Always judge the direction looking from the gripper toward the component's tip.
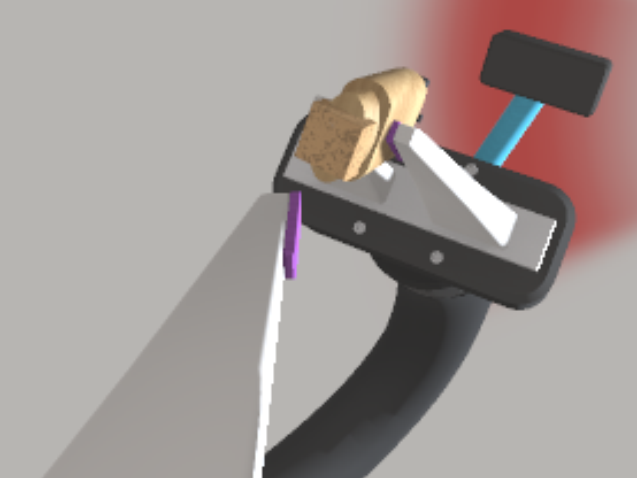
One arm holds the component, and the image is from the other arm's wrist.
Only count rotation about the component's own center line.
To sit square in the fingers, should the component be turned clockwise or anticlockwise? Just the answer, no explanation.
Clockwise
